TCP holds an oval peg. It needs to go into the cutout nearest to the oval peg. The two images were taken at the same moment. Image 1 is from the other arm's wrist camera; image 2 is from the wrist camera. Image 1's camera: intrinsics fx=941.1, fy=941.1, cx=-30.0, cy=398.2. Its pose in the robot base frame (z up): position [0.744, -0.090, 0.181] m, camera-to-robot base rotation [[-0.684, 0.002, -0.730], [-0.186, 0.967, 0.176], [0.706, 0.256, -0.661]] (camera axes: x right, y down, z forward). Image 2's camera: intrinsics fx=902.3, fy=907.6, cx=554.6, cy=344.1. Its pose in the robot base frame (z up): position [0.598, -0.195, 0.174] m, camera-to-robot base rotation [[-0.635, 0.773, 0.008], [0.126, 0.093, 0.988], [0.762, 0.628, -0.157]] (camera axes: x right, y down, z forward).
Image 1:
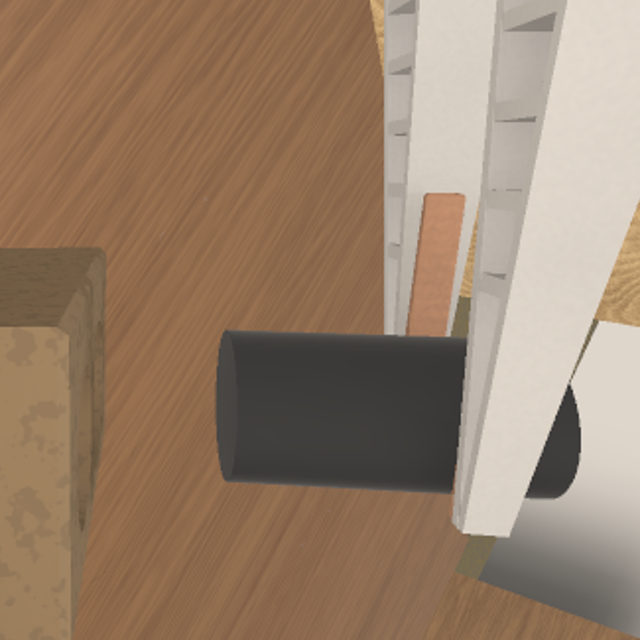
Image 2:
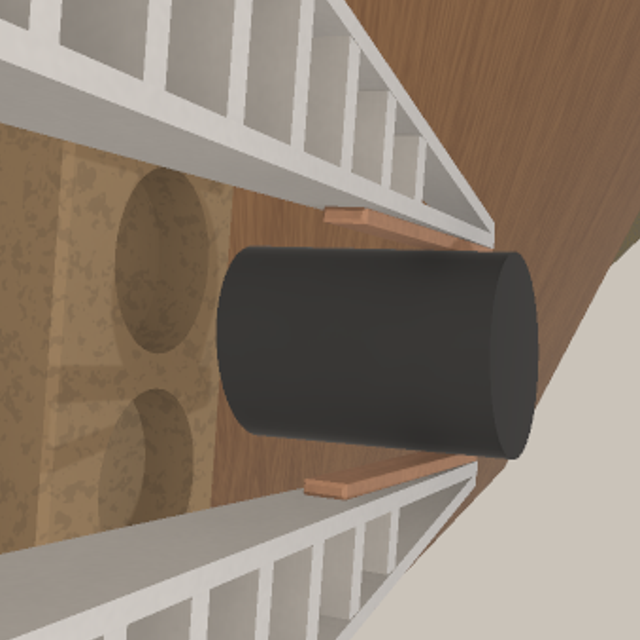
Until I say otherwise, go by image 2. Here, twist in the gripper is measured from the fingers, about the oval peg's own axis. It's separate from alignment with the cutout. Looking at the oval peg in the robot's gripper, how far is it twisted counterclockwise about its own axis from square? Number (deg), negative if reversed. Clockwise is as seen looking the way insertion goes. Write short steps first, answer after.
Across its leading end, its midline runs from [249, 247] to [267, 432]
Square in the fingers, that would run from [263, 247] to [253, 436]
So it's rolled about 14° counterclockwise
So: 14
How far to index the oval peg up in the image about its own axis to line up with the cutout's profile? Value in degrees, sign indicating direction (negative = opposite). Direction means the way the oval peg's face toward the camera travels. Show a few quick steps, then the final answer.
Across its leading end, its midline runs from [249, 247] to [267, 432]
Matched to the cutout, that would run from [263, 247] to [253, 436]
So it's rolled about 14° down in the image
So: 14
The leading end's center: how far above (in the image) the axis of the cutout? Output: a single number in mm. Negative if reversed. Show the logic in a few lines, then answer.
Leading end at [258, 342], cutout at [164, 260]
Gap along the axis ≈ 17.7 mm
Pushed straight in, it lands at [160, 333]
Its miss has a component of 72.7 px down in the image
Scale that way ≈ 6.74 px/mm
Offset = 72.7 / 6.74 = 10.8 mm
So: -10.8
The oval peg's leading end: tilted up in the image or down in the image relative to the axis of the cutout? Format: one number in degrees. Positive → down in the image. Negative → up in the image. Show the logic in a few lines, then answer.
Leading end at [258, 342]
30 mm back along its center line: [451, 353]
If it were straight, that would be at [447, 358]
The difference has a component of 5.2 px up in the image
At about 7.58 px/mm, that's 5.2 / 7.58 = 0.7 mm
Its back end leans asin(0.7 / 30) = 1° that way, so its leading end points down in the image
So: 1
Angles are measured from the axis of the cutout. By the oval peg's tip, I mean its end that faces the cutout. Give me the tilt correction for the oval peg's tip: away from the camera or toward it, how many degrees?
Away from the camera, 2°
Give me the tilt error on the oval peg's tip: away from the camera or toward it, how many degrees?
Toward the camera, 2°
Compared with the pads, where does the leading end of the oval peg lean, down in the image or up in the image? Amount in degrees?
down, 1°
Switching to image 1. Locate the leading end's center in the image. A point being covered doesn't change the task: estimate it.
[225, 403]
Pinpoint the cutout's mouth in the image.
[98, 383]
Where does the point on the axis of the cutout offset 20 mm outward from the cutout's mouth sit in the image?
[235, 384]
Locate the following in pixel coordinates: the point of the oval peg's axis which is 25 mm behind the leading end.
[419, 411]
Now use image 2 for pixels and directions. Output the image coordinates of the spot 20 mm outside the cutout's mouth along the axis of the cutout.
[276, 267]
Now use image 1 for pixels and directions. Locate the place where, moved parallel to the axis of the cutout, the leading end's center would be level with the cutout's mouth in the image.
[94, 402]
